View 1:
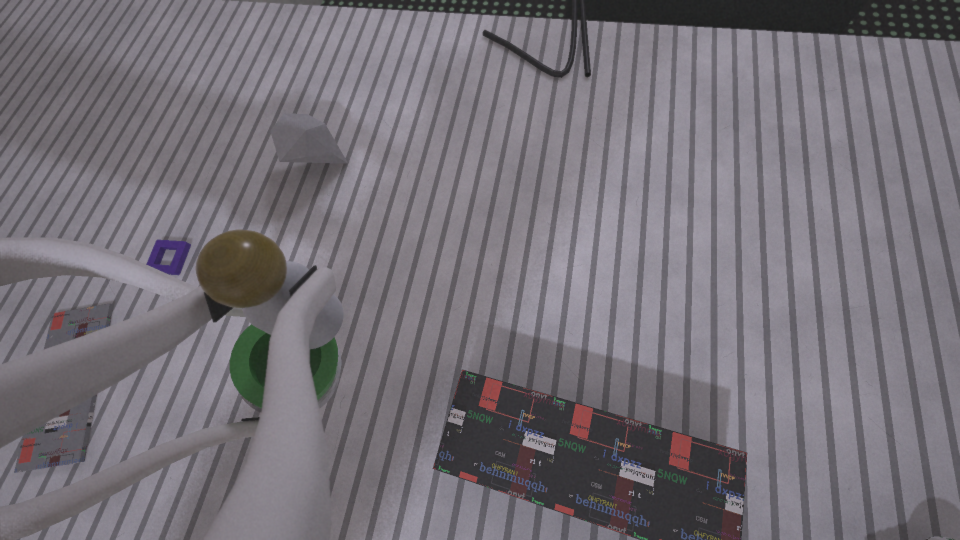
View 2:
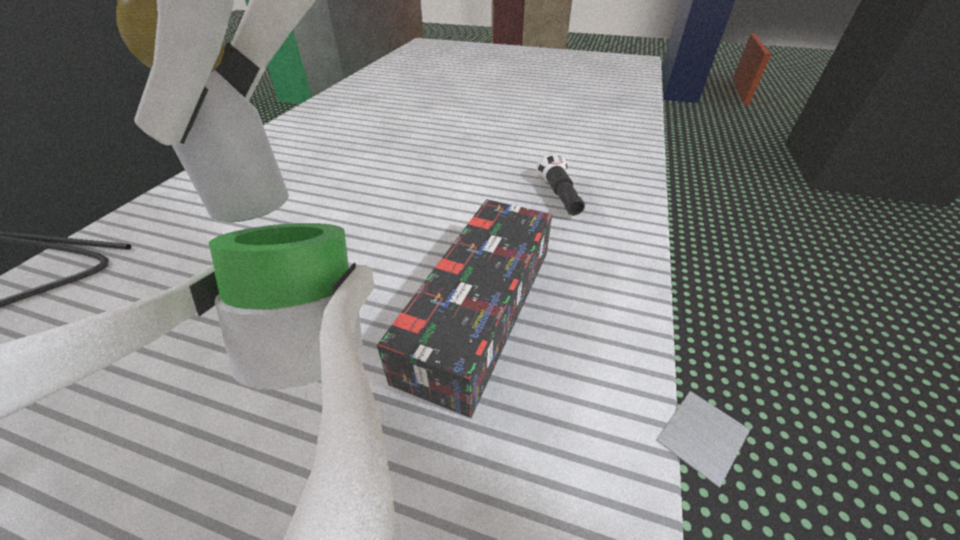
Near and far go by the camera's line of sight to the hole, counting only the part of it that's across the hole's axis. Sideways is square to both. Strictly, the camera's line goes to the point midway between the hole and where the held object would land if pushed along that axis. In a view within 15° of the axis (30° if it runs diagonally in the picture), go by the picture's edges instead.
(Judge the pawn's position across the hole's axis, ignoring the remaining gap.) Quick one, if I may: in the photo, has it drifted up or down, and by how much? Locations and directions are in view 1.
Up, 13 mm

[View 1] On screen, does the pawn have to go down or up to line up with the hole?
Down

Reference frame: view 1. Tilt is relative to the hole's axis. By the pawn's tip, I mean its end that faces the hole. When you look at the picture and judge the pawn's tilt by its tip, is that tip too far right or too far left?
The tip is too far right.

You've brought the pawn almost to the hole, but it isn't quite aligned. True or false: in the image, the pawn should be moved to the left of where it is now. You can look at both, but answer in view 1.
True

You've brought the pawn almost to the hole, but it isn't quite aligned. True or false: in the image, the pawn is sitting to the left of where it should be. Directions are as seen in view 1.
False

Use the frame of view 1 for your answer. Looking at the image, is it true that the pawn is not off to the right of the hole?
No
